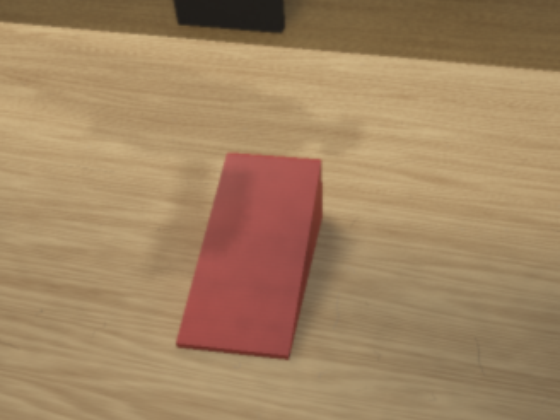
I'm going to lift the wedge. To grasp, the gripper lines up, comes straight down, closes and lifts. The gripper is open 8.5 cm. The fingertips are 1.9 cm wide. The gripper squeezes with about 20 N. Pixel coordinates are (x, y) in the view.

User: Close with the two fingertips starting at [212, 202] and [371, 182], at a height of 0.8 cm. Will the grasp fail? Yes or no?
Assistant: Yes
